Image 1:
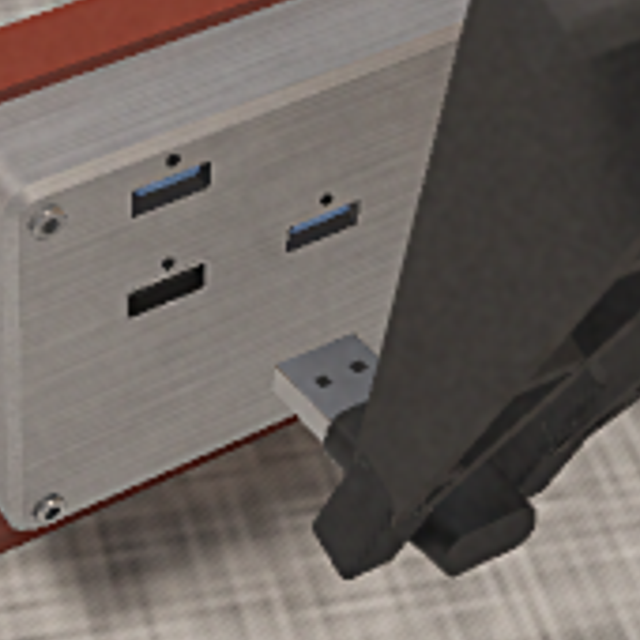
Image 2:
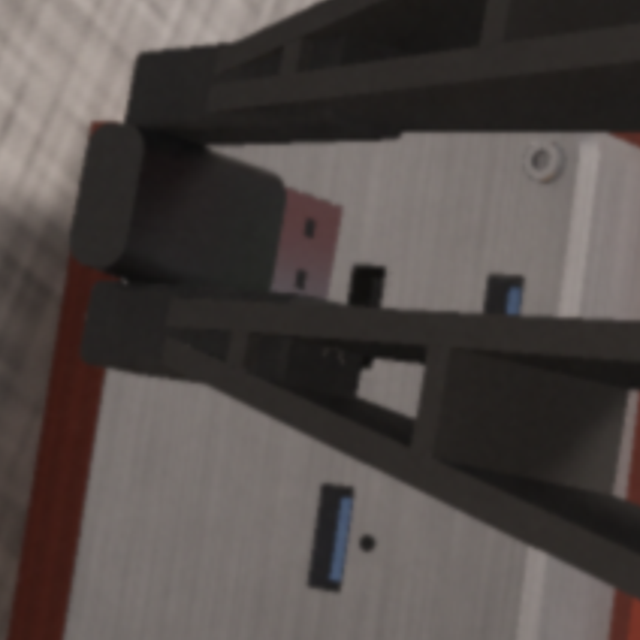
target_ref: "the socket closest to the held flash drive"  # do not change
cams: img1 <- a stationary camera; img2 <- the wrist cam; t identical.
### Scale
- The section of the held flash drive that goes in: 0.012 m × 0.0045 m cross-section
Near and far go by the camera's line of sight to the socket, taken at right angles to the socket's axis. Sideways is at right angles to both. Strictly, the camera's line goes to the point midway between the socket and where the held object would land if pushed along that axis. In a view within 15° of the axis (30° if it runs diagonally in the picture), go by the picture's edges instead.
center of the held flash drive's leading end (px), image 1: [312, 360]
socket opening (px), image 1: [171, 189]
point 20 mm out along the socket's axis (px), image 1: [253, 279]
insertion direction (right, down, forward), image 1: [-0.53, -0.60, 0.60]
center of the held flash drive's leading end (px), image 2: [316, 261]
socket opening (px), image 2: [499, 328]
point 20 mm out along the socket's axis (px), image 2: [402, 298]
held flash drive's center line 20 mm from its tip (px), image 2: [205, 225]
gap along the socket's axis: 35 mm
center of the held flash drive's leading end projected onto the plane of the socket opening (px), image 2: [496, 317]
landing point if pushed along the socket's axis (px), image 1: [163, 195]
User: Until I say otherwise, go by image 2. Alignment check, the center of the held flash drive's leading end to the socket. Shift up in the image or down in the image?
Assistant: down
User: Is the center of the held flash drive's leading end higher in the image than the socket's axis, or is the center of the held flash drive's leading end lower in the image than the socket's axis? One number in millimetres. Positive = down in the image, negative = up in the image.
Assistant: -1
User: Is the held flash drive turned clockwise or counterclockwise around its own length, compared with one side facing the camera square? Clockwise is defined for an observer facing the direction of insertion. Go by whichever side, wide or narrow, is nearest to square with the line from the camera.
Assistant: counterclockwise
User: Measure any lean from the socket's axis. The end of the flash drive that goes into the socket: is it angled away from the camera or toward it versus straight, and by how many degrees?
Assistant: Away from the camera, 3.0°
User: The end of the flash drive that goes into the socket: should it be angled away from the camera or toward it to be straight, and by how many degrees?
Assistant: Toward the camera, 3.0°
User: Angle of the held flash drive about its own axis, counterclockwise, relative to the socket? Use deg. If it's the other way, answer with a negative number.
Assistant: -2.2
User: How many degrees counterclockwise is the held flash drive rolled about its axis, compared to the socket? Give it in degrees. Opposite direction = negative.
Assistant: -2.2
